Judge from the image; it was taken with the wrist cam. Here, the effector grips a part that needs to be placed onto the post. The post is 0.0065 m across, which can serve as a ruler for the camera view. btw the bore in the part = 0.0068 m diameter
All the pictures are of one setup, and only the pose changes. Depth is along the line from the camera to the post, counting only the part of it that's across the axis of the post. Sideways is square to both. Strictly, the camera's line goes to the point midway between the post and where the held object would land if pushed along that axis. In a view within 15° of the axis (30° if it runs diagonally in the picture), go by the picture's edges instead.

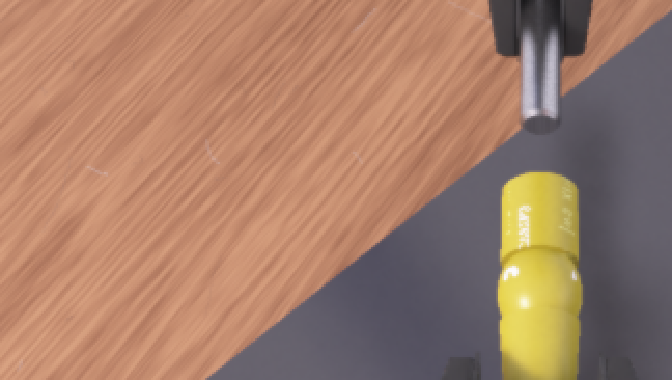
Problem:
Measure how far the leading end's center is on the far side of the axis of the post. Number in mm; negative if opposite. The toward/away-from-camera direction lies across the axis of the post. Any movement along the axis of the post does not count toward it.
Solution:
0.0

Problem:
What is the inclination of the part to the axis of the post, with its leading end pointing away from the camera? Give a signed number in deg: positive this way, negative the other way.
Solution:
0

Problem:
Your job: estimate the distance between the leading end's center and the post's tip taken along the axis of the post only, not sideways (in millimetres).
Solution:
12.0 mm

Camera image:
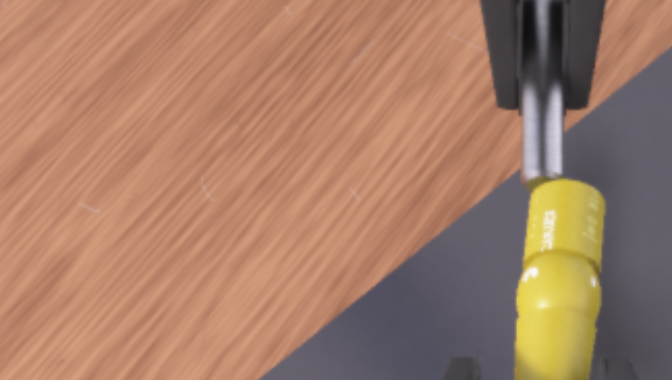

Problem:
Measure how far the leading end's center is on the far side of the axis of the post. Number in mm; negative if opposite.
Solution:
3.2

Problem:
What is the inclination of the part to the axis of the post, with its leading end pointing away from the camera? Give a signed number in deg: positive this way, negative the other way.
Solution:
4

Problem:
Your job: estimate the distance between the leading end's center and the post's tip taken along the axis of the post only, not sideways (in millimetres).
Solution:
0.7 mm

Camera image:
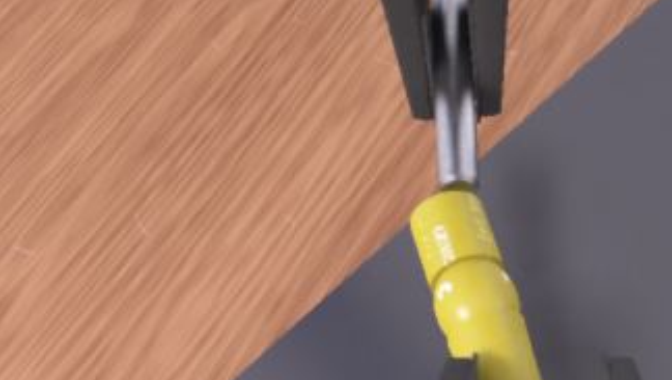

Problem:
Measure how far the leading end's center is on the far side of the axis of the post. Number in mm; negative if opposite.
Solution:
1.6

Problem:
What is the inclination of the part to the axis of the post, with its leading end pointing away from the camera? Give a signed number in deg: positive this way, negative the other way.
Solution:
6

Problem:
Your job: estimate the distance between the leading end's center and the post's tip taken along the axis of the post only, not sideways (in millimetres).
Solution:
3.4 mm

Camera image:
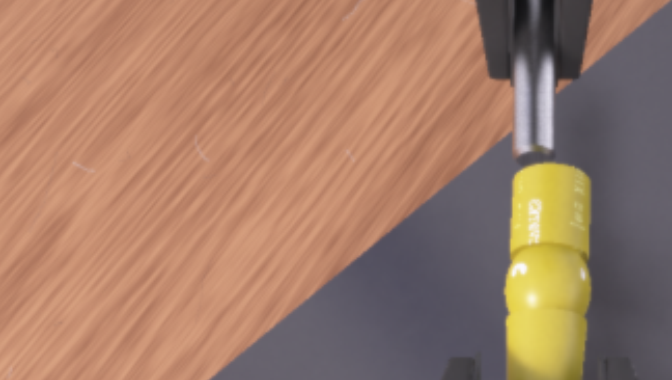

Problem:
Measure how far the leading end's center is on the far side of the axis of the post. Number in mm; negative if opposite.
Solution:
-1.7

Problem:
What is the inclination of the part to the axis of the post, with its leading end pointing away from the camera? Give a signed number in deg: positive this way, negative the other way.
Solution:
-2

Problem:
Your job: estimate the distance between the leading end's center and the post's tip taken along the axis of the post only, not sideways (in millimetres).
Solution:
4.5 mm

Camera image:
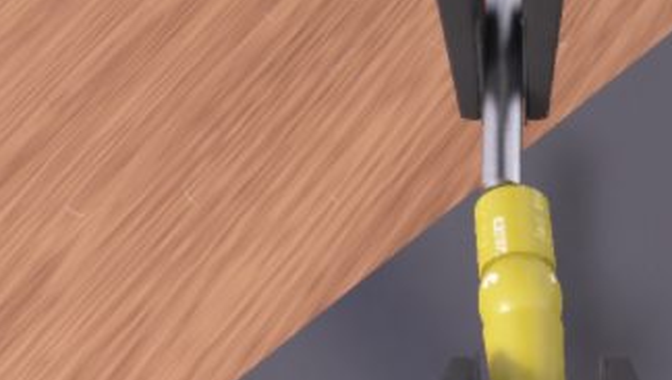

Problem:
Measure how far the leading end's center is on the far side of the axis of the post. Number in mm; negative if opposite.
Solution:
-0.8

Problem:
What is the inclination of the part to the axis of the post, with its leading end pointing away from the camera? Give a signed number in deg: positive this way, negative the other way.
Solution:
7

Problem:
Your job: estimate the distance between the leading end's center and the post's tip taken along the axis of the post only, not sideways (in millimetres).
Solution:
2.9 mm

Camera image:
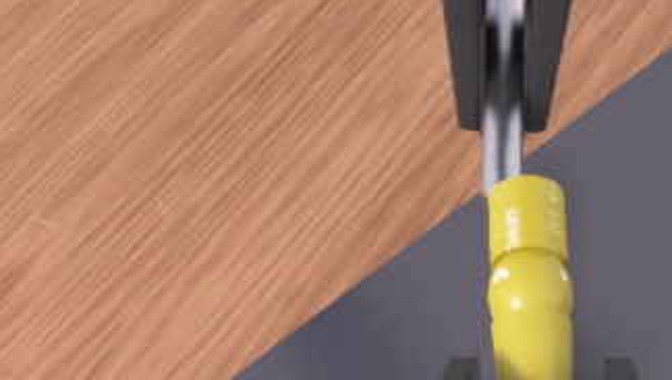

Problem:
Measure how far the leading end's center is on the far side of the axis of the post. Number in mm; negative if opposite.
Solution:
-3.4

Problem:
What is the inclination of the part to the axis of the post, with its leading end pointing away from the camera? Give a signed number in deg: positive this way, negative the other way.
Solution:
0

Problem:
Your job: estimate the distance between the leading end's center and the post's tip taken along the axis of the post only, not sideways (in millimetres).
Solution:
1.0 mm

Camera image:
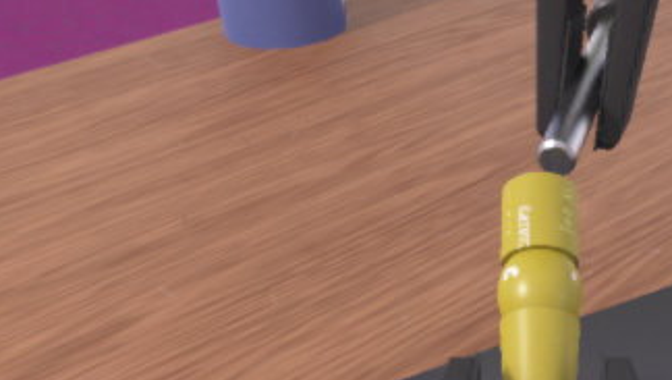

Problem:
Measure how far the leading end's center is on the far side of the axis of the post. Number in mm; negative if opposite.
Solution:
-1.2

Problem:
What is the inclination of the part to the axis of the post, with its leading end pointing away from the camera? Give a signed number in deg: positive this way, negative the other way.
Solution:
-21

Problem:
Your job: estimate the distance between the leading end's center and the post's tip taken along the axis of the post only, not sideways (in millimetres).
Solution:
11.2 mm

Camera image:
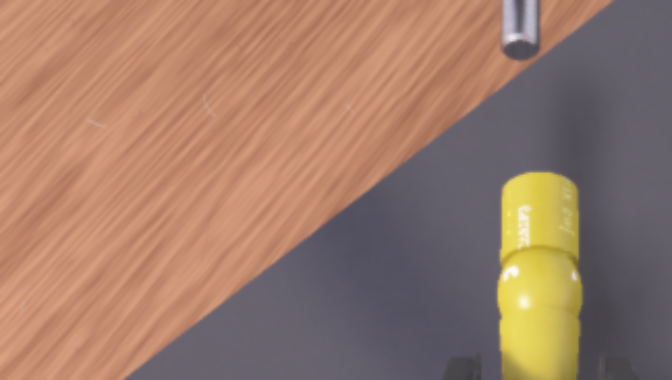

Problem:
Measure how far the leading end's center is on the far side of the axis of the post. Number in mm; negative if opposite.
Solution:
-1.4

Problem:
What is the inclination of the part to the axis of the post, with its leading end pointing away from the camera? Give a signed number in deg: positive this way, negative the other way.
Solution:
0

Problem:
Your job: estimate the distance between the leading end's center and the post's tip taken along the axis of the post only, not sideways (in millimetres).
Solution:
27.4 mm
